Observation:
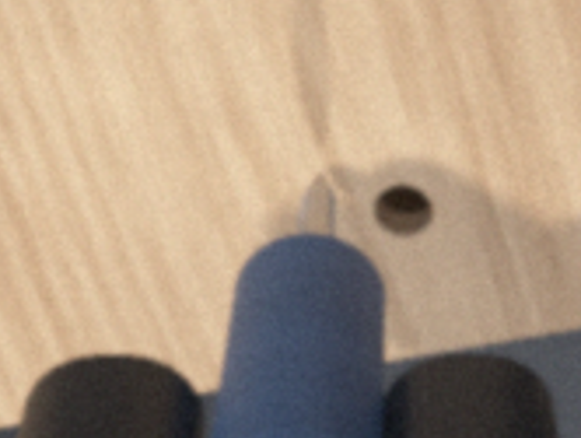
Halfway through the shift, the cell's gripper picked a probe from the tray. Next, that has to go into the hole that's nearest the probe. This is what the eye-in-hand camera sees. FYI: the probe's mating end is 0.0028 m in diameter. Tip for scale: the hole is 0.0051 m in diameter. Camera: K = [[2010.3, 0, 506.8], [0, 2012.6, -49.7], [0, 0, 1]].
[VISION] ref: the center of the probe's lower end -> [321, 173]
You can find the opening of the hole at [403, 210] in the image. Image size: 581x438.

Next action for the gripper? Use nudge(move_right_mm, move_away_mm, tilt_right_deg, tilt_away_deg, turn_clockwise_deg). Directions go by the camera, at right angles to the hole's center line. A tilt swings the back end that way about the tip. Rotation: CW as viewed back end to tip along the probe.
nudge(7.4, 3.2, -4, 4, 0)
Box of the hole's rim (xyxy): [373, 186, 432, 234]
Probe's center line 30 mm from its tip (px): [301, 391]
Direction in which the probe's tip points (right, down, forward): [-0.04, -0.41, 0.91]
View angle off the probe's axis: 31 degrees
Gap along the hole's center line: 1.4 mm
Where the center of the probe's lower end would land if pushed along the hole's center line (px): [323, 164]
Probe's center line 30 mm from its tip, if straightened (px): [266, 410]
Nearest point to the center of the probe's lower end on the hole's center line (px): [401, 220]
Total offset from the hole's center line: 8.0 mm
